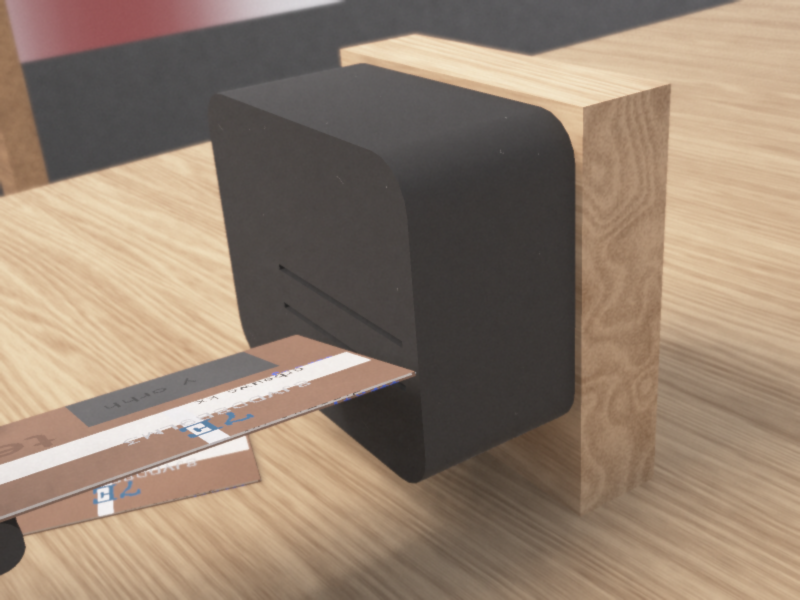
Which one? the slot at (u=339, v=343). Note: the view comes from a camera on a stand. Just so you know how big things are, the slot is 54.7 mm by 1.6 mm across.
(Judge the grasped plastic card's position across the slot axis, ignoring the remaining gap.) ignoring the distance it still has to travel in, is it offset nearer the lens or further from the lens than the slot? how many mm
nearer the lens, 13 mm
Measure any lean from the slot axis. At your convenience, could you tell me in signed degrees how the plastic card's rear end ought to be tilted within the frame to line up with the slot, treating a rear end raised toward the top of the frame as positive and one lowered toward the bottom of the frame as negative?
-2°
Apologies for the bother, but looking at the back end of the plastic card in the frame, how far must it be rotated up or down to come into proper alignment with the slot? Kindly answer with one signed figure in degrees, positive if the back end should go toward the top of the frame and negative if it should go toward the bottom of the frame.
-2°
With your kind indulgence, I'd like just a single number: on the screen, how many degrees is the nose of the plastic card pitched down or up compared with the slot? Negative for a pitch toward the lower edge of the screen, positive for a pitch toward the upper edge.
-2°
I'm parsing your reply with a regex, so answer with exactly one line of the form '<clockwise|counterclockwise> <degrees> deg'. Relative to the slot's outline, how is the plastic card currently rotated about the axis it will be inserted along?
counterclockwise 13 deg
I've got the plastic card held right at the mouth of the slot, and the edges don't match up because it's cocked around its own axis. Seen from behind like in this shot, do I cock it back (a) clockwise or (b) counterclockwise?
a
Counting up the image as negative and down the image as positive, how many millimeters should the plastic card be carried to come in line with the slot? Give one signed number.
-3 mm
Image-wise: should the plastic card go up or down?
Up
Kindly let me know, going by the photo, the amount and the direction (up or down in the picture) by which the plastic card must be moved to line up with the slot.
Up, 3 mm
